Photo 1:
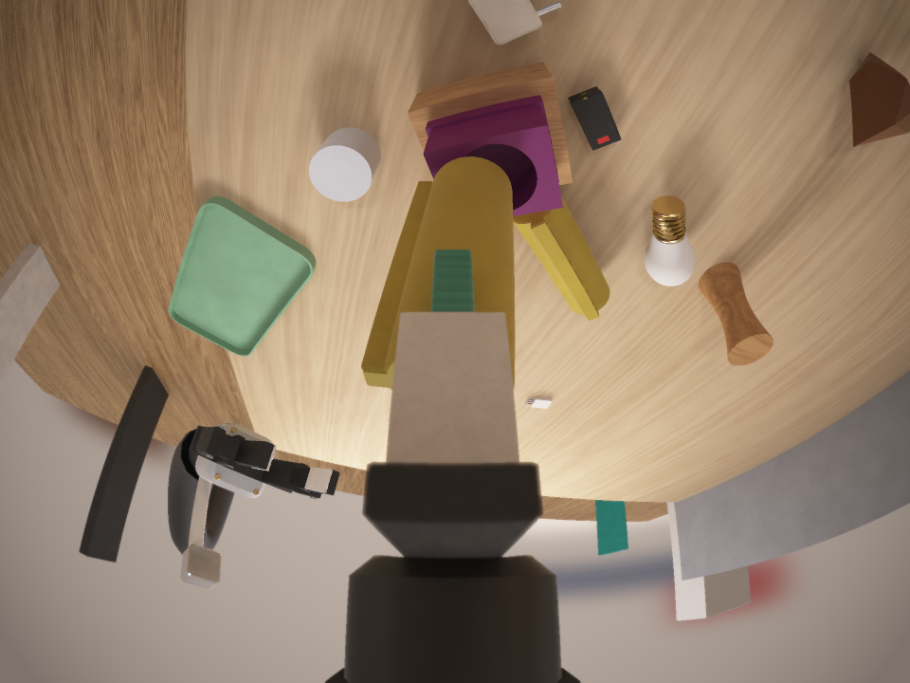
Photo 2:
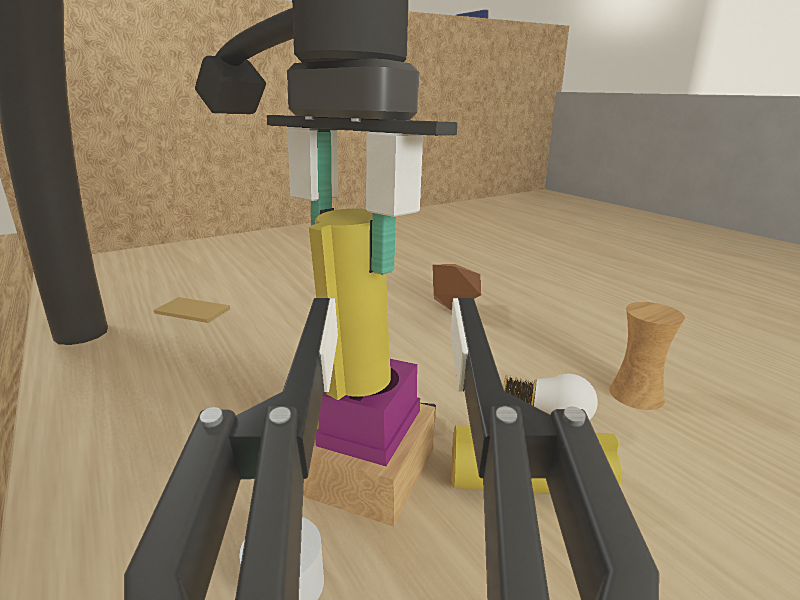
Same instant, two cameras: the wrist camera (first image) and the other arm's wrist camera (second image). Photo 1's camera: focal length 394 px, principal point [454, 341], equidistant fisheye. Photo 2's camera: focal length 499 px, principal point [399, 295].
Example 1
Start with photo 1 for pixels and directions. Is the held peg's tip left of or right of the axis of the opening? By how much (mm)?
11.8 mm left
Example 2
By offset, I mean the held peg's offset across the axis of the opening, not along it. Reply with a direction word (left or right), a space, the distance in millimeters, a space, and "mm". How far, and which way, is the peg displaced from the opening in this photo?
left 11.8 mm
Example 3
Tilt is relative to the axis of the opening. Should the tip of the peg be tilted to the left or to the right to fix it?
The tip should be tilted to the left.
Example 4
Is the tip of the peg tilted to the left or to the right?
The tip is tilted to the right.
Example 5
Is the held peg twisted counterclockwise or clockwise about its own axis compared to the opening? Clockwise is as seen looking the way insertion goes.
Clockwise
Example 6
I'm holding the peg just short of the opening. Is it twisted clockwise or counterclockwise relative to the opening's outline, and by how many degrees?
Clockwise, 18.1 degrees.
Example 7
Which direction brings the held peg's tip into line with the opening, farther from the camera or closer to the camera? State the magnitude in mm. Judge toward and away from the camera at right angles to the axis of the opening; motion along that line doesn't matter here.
3.0 mm closer
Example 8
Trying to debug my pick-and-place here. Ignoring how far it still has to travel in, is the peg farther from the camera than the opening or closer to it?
Farther
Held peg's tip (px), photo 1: [472, 191]
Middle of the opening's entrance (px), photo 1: [496, 180]
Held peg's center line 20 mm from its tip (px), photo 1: [469, 213]
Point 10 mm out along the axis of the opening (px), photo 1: [497, 190]
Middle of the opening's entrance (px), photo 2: [369, 378]
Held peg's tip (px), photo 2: [361, 380]
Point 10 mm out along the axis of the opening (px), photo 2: [369, 365]
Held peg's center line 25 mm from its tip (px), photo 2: [358, 346]
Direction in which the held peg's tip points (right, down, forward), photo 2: [0.03, 0.91, 0.41]
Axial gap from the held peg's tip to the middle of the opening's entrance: 5.8 mm
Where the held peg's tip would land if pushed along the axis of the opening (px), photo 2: [361, 387]
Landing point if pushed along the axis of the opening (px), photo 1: [472, 185]
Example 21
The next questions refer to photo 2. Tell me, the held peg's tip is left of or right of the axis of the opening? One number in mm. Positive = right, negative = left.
-5.6
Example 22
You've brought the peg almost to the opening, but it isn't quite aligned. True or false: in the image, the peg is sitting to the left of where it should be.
True
